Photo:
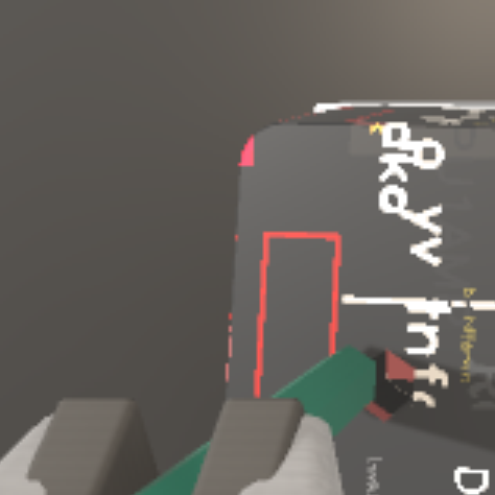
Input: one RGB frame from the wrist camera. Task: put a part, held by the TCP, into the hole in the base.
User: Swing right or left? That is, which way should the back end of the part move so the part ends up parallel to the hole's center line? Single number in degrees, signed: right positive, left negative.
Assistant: -8

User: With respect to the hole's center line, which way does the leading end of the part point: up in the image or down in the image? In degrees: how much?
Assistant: 5 deg down

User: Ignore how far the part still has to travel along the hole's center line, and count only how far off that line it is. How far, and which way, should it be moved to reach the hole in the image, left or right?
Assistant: 4.0 mm right

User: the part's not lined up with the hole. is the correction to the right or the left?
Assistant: to the right

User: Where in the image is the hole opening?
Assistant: [385, 385]

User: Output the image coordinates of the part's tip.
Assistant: [347, 379]

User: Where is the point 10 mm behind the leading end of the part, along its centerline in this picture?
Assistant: [325, 397]

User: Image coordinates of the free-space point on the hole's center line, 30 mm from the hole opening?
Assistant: [271, 478]

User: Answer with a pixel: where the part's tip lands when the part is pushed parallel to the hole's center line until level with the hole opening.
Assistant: [354, 374]
